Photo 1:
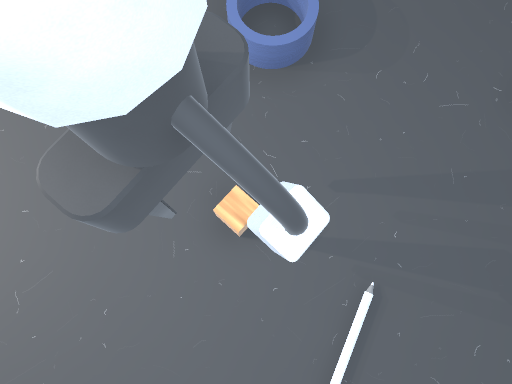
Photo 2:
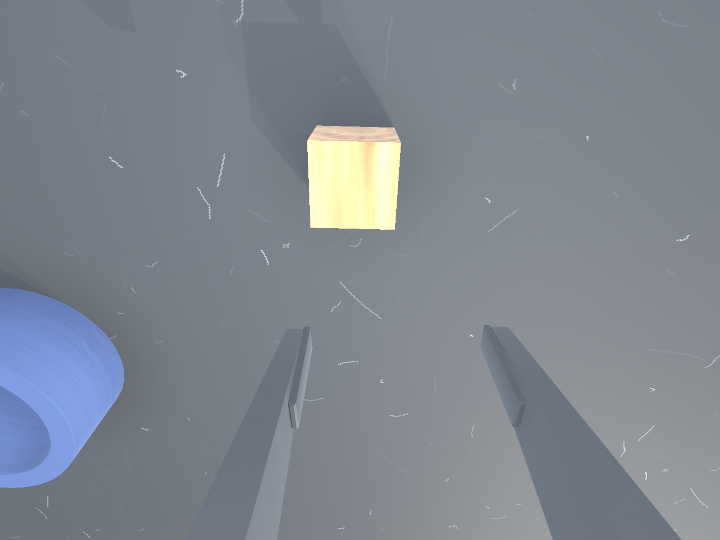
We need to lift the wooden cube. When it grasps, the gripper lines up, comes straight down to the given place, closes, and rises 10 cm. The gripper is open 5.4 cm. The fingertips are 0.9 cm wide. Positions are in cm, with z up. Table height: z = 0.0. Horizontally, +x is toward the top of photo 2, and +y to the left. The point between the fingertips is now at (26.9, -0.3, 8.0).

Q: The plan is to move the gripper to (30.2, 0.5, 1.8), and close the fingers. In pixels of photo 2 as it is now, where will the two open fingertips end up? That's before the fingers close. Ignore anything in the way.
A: (304, 177) and (434, 176)

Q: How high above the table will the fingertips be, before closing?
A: 1.8 cm

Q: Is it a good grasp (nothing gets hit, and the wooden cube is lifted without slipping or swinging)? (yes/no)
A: yes

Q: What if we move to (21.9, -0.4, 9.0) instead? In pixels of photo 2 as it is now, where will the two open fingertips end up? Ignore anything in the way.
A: (318, 463) and (470, 463)

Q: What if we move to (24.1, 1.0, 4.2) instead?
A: (294, 332) and (417, 331)
